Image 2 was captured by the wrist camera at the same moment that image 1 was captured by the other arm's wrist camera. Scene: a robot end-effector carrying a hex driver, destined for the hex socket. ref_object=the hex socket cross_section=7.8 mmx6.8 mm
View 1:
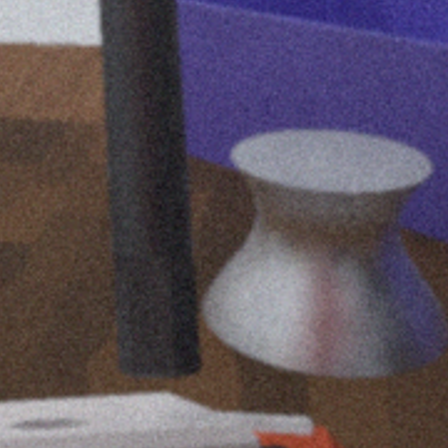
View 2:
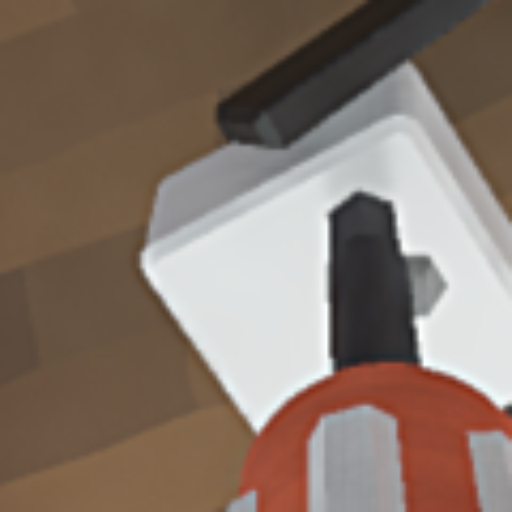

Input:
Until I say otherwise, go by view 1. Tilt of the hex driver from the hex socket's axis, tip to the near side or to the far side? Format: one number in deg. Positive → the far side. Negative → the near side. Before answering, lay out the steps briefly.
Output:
If it were straight, the hex driver would be seen about 86° from end-on
It's seen about 84° from end-on
Its tail end leans 86 - 84 = 2° to the near side, so its tip points to the far side
Answer: 2
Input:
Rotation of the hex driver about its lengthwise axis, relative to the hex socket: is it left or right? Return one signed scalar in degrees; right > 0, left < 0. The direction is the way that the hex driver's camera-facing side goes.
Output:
-22
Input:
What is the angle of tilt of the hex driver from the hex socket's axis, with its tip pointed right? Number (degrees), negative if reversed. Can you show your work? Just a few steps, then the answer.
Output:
Tip at (160, 374)
30 mm back along its center line: (139, 35)
If it were straight, that would be at (132, 38)
The difference has a component of 6.6 px right
At about 10.84 px/mm, that's 6.6 / 10.84 = 0.6 mm
Its tail end leans asin(0.6 / 30) = 1° that way, so its tip points left
Answer: -1
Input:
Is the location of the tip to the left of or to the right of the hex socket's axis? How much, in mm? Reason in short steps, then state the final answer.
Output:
Tip at (160, 374), hex socket at (51, 423)
Gap along the axis ≈ 3.5 mm
Pushed straight in, it lands at (163, 417)
Its miss has a component of 112.5 px right
Scale that way ≈ 11.73 px/mm
Offset = 112.5 / 11.73 = 9.6 mm
Answer: 9.6 mm right
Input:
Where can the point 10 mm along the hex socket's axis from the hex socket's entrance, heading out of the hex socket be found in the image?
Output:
(44, 303)
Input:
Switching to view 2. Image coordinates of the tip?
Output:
(363, 222)
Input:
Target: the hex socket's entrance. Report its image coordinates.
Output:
(408, 286)
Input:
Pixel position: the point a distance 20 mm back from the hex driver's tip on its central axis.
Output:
(372, 326)
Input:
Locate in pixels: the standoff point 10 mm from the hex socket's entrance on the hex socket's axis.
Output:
(412, 340)
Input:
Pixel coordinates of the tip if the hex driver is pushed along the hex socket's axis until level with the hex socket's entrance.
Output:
(362, 206)
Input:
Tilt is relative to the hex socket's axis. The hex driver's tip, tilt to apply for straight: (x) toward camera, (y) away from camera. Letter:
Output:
x
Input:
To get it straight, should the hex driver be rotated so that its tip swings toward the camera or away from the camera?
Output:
Toward the camera
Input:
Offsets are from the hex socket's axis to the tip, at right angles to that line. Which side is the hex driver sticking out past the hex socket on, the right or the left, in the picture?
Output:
left
